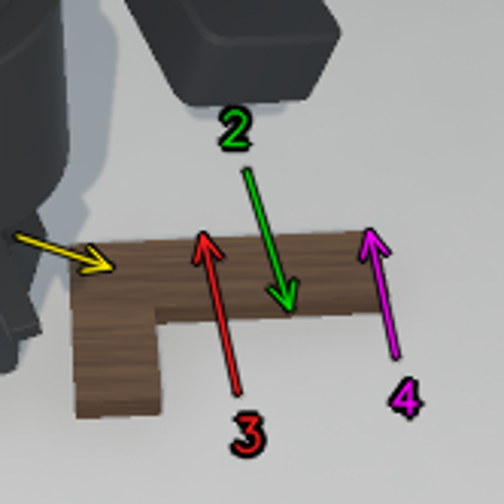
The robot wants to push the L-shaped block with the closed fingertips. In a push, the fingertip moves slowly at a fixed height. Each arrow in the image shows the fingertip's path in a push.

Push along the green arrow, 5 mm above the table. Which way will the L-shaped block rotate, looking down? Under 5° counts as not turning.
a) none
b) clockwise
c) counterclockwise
b
